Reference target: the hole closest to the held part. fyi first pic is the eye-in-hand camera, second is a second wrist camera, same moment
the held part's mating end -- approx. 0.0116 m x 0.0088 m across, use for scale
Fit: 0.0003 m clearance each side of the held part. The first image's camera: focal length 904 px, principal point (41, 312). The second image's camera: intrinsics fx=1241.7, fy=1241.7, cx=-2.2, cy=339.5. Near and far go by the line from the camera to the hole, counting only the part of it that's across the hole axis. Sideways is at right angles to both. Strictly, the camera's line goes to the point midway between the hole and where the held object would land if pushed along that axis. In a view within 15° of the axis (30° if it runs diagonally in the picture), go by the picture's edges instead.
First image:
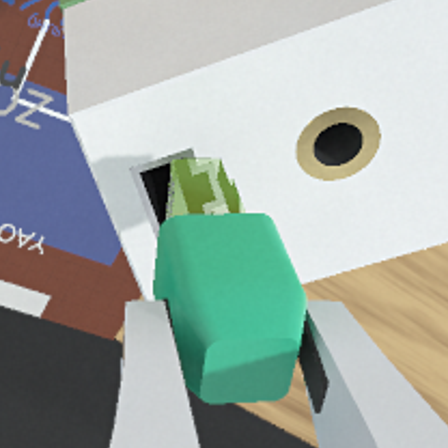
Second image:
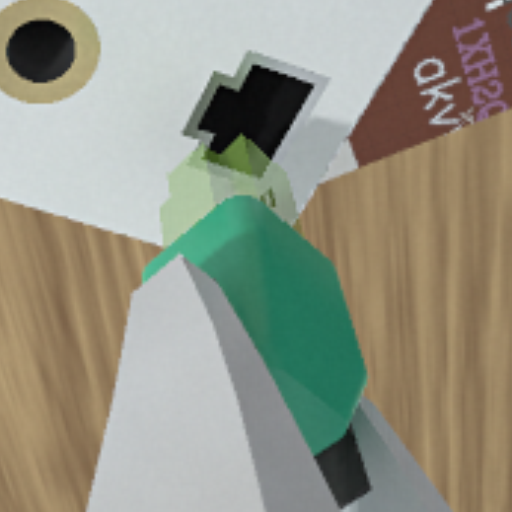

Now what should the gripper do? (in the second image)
Swing the held part's back end 2° to the far side, pivoting on its tip. Twist it 22° counterclockwise, as seen from its back end. Shift the held part 5.3 mm right and 1.7 mm to the near side. Then push it straight in.
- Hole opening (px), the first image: (174, 197)
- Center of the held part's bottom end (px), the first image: (191, 193)
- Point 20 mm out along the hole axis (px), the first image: (191, 279)
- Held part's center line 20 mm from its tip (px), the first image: (219, 280)
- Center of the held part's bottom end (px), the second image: (221, 189)
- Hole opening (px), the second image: (257, 122)
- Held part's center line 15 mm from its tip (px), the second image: (238, 273)
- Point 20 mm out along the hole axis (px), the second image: (291, 231)
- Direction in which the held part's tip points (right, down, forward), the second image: [0.04, -0.62, 0.78]
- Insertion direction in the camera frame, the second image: [0.00, -0.64, 0.77]
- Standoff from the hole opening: 7.5 mm
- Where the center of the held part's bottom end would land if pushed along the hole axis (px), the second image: (212, 150)
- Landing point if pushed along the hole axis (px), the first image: (184, 166)
